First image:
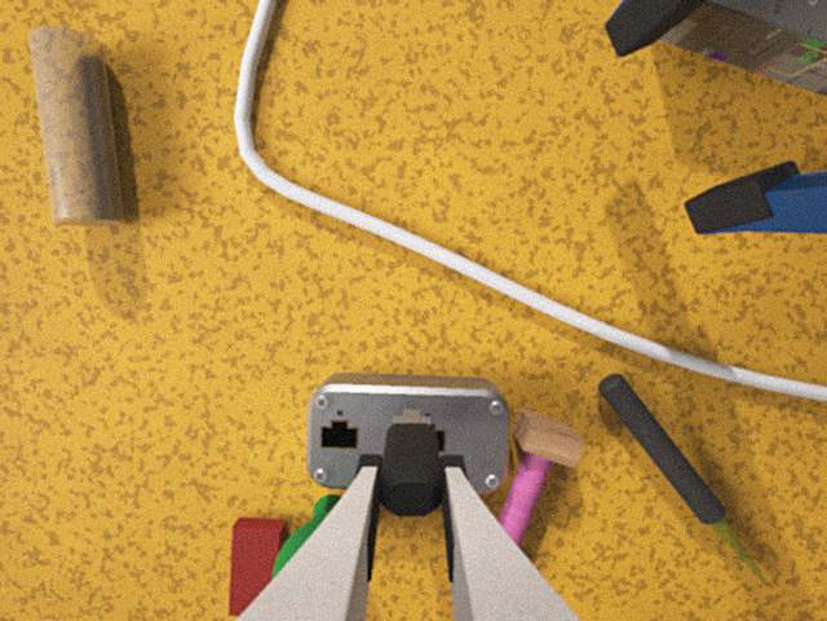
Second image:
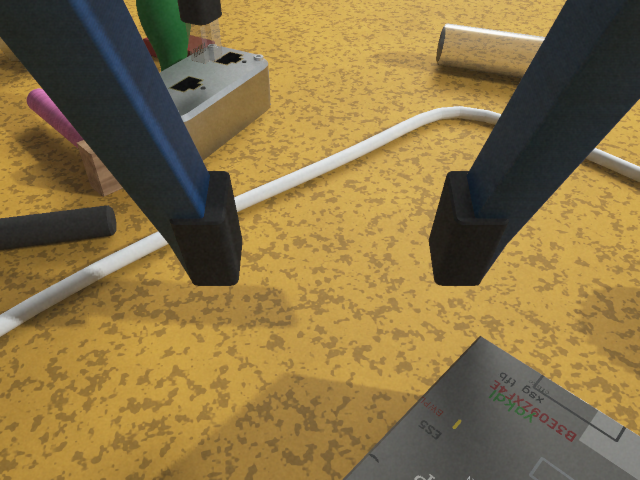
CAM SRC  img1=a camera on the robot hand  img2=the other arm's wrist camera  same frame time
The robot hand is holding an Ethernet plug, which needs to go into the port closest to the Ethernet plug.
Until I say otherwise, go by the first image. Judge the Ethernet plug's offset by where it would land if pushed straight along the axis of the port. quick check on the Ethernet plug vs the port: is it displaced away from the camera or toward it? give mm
toward the camera, 9 mm
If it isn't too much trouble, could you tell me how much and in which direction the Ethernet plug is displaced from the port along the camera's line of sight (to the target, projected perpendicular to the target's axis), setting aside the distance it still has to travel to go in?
9 mm toward the camera
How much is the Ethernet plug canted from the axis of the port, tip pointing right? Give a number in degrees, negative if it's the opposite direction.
0
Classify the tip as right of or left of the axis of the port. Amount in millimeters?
Left, 5 mm
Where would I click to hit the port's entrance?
(426, 440)
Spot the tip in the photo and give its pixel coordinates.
(411, 426)
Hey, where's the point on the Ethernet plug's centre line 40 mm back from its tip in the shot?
(411, 482)
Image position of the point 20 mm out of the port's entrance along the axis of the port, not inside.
(428, 463)
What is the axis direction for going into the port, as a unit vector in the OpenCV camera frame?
[0.00, -0.08, 1.00]
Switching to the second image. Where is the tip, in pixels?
(207, 57)
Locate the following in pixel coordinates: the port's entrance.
(186, 84)
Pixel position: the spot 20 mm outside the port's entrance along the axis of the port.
(178, 34)
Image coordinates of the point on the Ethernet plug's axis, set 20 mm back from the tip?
(199, 4)
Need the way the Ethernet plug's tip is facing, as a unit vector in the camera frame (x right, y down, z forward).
[0.01, 0.76, 0.65]
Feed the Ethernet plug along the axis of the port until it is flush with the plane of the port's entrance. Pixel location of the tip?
(210, 83)
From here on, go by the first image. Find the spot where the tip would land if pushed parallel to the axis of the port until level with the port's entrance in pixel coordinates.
(411, 416)
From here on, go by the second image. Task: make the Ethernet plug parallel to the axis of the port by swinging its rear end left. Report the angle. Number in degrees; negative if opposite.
-1
